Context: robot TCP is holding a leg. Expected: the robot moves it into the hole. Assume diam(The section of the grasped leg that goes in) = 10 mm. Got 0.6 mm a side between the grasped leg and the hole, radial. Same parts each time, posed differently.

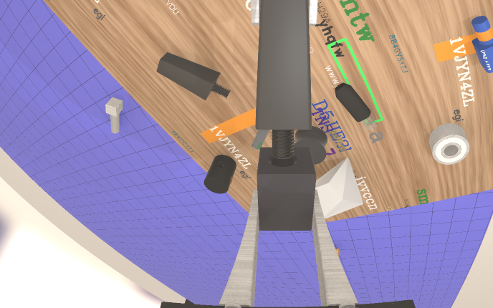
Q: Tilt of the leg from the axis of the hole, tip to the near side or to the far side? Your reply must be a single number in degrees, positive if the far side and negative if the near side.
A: 0
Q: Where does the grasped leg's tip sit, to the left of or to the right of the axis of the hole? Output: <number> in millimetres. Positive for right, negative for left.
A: 0.0
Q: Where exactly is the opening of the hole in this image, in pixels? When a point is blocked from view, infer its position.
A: (282, 159)
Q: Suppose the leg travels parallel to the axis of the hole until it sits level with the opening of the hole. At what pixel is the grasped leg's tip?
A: (282, 159)
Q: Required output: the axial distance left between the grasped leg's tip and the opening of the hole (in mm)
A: 2.6 mm

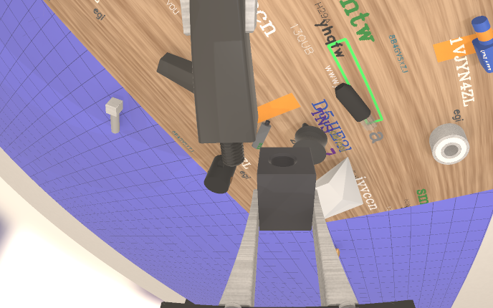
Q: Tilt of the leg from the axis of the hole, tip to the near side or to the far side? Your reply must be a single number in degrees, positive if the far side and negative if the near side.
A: 9
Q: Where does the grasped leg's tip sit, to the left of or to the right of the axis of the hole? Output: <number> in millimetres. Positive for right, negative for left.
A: -22.0
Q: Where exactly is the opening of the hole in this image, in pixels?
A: (282, 159)
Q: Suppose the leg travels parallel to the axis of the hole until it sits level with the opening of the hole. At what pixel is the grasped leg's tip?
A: (233, 164)
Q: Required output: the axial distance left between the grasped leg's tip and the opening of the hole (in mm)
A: 2.0 mm

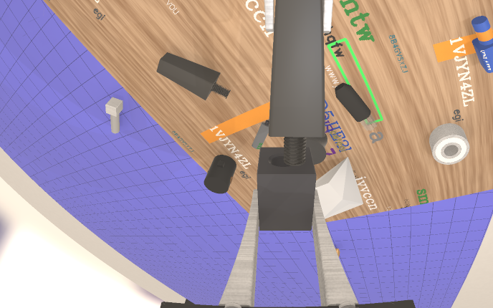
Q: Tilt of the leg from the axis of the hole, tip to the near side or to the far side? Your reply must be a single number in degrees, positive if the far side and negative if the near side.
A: 0
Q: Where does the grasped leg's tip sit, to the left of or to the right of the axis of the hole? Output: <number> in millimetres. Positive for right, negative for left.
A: 5.2
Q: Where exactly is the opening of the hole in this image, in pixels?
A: (282, 159)
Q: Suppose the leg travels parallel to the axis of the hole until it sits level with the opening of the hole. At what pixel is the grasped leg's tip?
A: (294, 161)
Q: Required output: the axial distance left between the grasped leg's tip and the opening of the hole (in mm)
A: 0.2 mm

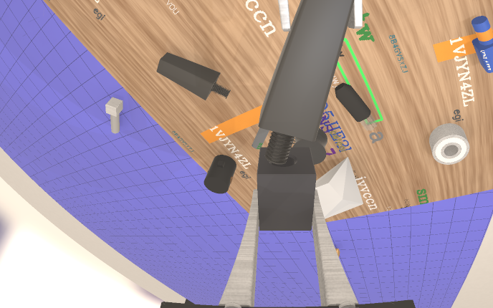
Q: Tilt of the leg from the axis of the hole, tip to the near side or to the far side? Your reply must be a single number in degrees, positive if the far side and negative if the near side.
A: 0
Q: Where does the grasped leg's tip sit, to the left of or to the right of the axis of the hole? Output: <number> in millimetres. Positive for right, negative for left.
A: -3.2
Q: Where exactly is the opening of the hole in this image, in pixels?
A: (282, 159)
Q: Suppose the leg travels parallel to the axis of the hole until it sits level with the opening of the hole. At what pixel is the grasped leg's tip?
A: (275, 166)
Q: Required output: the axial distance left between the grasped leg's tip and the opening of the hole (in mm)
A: 3.7 mm

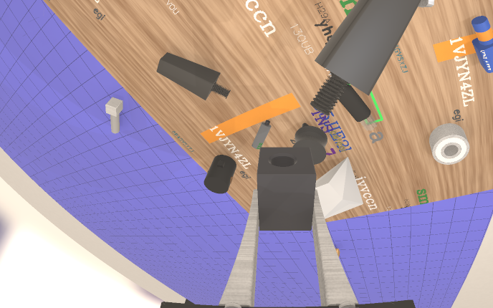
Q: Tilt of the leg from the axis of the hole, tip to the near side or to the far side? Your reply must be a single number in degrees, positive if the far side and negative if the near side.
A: -6
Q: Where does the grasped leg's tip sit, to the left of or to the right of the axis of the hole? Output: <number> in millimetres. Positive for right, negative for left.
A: 15.2
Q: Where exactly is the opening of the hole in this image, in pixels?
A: (282, 159)
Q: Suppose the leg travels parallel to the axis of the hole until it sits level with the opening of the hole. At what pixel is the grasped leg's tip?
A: (316, 159)
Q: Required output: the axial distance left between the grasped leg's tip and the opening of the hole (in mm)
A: 23.8 mm

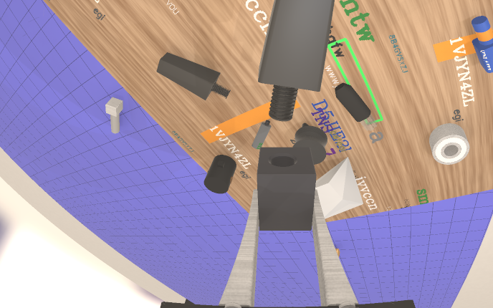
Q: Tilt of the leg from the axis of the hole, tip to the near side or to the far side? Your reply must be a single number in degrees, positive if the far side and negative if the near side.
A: 5
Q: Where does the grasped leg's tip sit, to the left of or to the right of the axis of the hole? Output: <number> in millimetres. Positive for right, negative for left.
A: -1.2
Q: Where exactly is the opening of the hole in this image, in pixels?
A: (282, 159)
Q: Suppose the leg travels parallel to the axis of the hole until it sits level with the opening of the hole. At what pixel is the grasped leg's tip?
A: (280, 164)
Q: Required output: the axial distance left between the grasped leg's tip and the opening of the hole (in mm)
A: 22.4 mm
